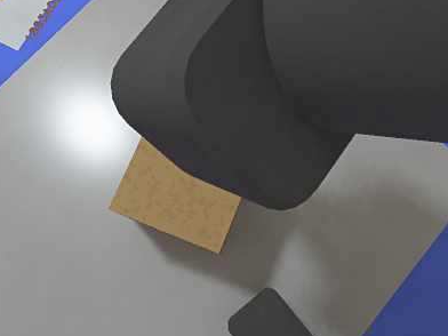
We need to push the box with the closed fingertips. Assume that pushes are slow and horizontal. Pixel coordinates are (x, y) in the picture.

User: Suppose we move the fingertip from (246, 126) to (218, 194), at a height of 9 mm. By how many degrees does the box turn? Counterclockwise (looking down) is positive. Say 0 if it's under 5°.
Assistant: -38
